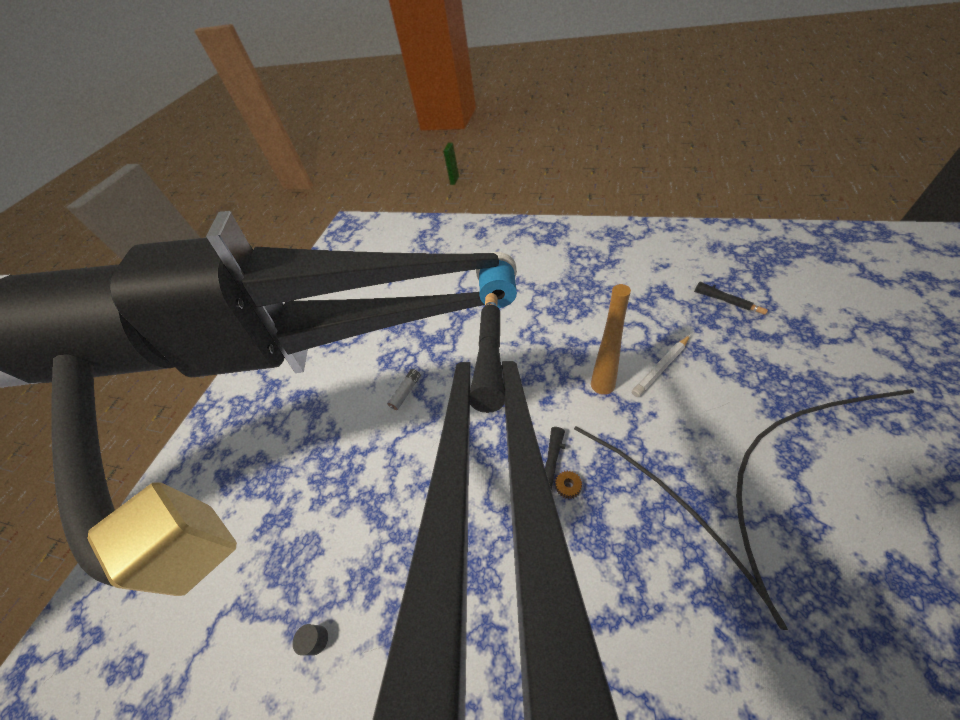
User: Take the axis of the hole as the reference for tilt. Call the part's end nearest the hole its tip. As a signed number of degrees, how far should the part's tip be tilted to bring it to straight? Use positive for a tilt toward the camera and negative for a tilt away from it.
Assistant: +12°
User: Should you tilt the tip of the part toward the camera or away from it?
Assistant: toward
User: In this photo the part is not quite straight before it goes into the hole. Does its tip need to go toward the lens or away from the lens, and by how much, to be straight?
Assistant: Toward the lens, 12°
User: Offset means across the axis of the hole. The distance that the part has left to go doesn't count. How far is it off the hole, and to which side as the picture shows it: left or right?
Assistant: 3.7 mm to the left
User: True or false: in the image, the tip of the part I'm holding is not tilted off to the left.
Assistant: True
